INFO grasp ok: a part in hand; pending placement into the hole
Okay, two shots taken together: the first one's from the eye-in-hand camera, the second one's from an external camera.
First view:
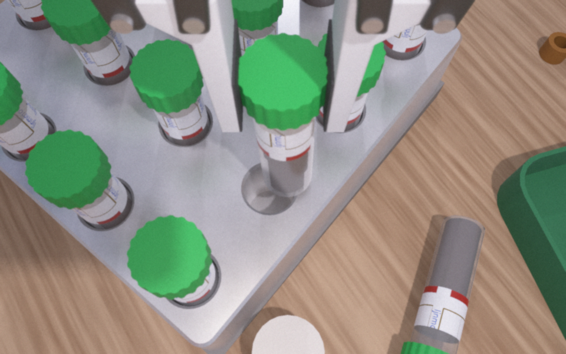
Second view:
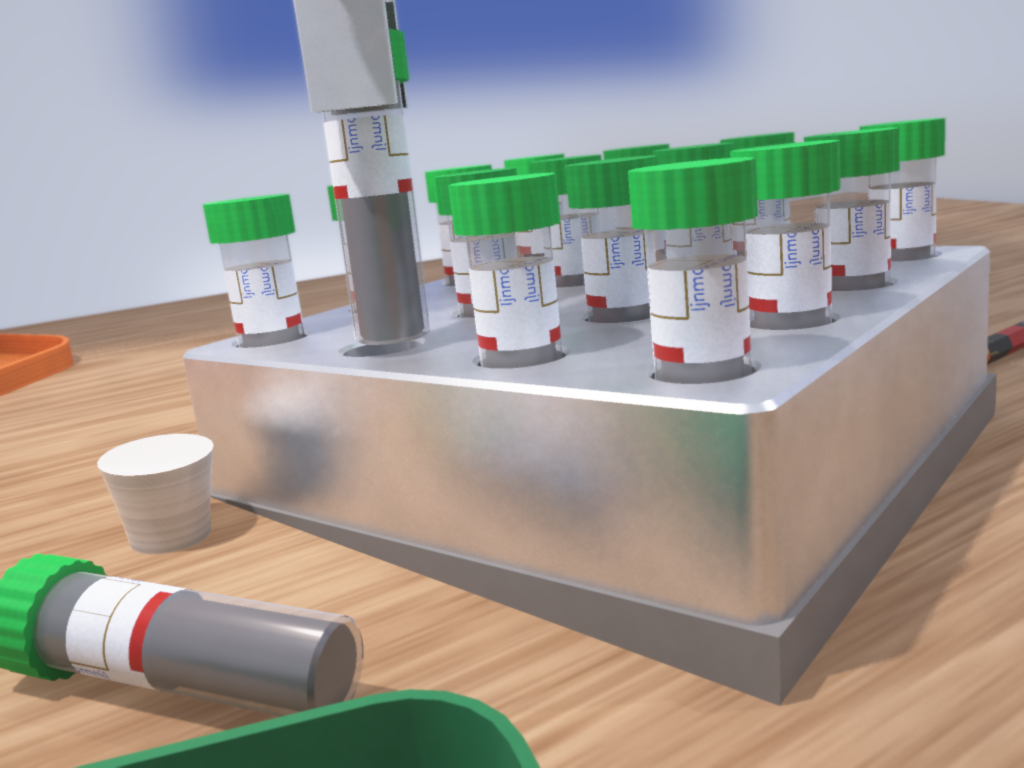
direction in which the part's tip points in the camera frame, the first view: [0.03, 0.37, 0.93]
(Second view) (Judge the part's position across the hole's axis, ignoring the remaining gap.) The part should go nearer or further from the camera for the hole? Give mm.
Further, 8.3 mm.
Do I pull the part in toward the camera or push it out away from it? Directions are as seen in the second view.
Push it out away from the camera, 8.3 mm.
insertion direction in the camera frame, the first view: [0.00, 0.36, 0.93]
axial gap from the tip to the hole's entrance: 3.6 mm
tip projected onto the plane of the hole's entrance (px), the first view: (287, 178)
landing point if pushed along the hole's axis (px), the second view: (395, 349)
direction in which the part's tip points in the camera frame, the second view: [0.10, 0.97, 0.23]
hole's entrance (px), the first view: (269, 187)
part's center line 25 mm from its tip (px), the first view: (286, 151)
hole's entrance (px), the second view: (381, 345)
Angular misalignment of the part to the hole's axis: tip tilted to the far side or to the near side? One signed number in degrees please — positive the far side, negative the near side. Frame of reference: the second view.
-1
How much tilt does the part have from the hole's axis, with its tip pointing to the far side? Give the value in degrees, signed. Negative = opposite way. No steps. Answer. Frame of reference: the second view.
-1
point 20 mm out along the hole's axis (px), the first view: (268, 170)
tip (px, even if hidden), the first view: (287, 175)
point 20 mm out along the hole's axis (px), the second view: (371, 277)
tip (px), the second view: (393, 337)
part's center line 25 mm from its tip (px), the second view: (381, 248)
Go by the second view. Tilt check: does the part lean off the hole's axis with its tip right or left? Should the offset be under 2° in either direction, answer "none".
none
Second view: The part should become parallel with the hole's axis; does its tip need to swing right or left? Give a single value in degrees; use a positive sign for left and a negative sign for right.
-1
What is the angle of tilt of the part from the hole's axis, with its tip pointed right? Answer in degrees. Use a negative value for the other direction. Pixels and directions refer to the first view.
1
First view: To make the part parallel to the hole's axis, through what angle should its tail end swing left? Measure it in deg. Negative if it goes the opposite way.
-1
